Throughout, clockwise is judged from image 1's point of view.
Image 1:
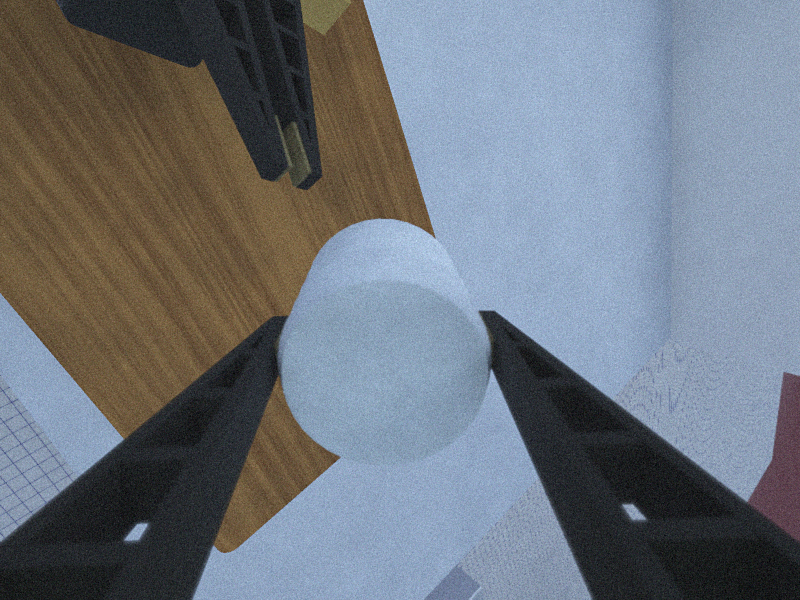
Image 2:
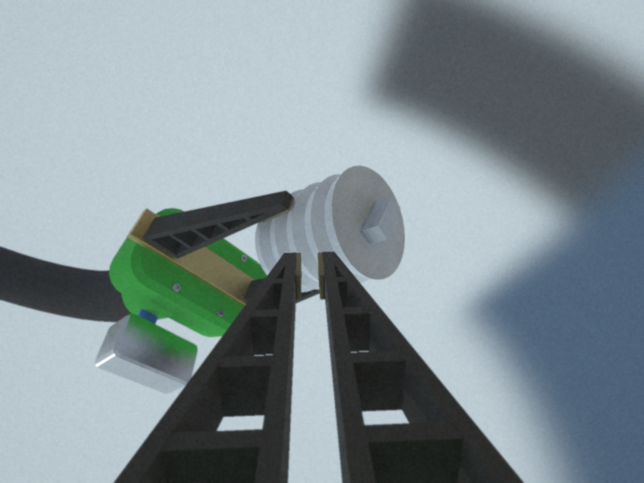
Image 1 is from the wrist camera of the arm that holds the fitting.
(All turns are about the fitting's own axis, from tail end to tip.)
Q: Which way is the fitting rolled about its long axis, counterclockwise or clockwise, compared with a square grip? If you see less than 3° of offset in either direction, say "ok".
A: Counterclockwise

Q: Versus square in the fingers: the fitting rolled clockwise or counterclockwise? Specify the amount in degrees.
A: Counterclockwise, 12°
